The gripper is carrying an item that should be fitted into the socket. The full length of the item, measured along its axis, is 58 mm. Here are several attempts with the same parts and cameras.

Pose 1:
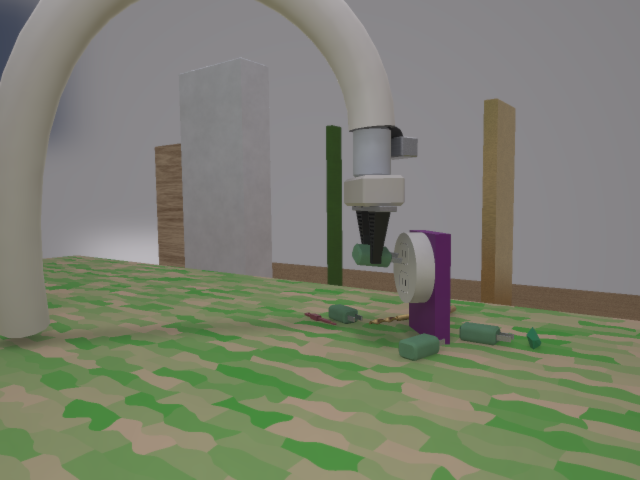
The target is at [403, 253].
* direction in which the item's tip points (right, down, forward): [0.95, 0.09, 0.30]

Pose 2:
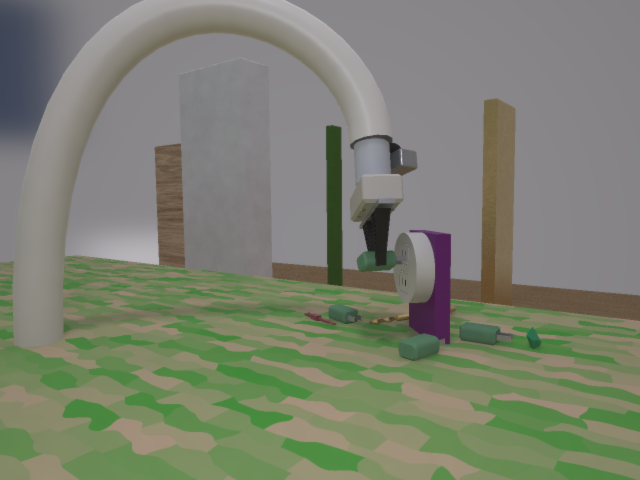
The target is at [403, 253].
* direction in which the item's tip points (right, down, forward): [0.94, -0.03, 0.34]

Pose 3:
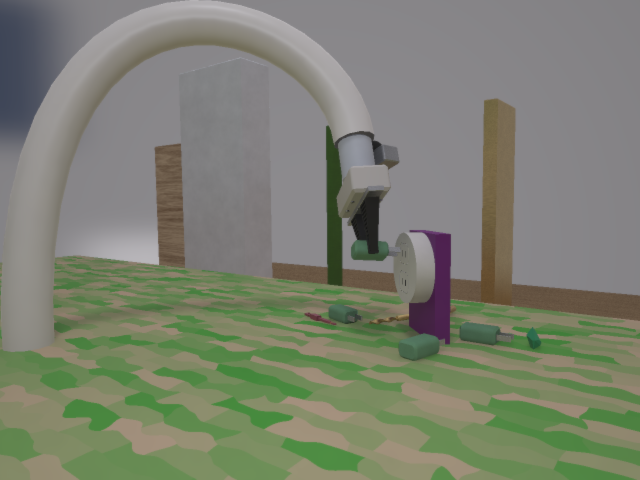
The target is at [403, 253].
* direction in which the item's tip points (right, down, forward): [0.99, 0.04, 0.17]

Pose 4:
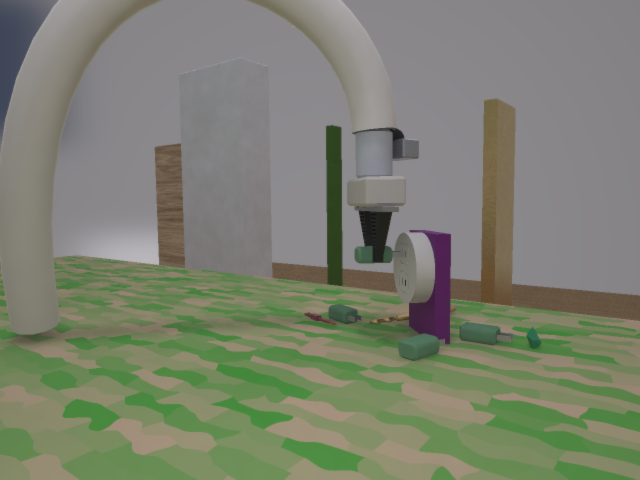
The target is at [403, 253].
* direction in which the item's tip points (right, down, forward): [0.99, -0.02, 0.16]

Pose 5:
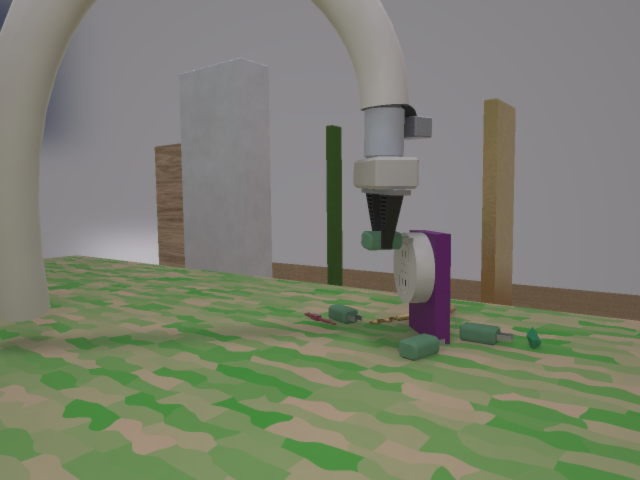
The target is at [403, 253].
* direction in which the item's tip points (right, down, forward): [0.94, -0.02, 0.34]

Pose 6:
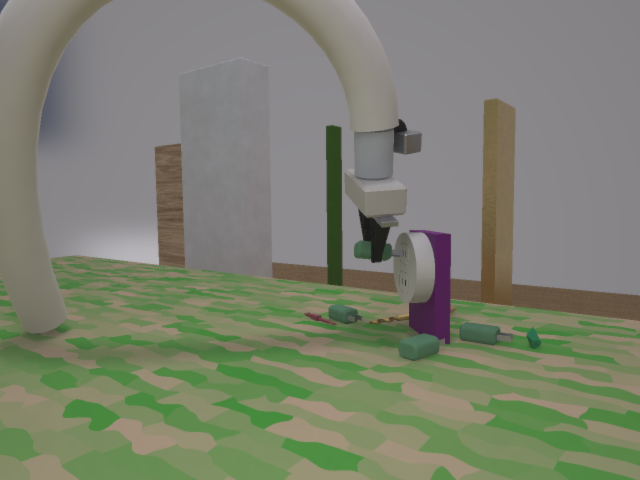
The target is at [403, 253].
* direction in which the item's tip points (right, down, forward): [0.98, 0.10, 0.17]

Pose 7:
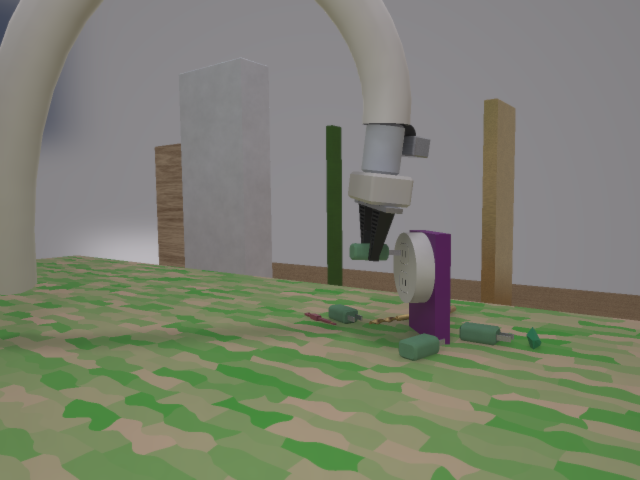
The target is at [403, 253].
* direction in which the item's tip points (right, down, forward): [0.98, 0.03, 0.20]

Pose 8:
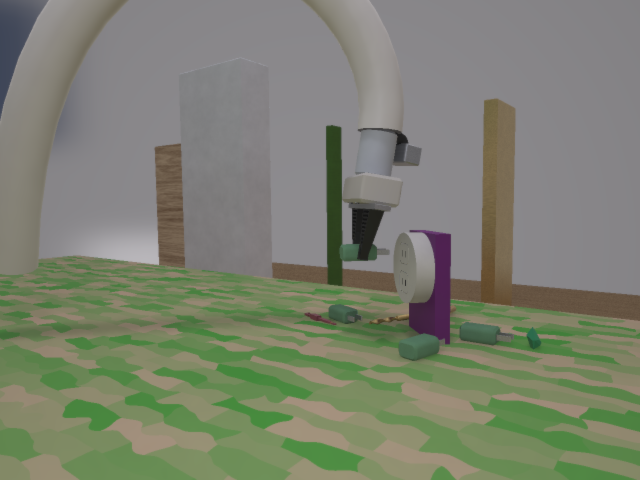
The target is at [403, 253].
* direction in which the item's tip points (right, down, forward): [0.99, -0.02, 0.16]
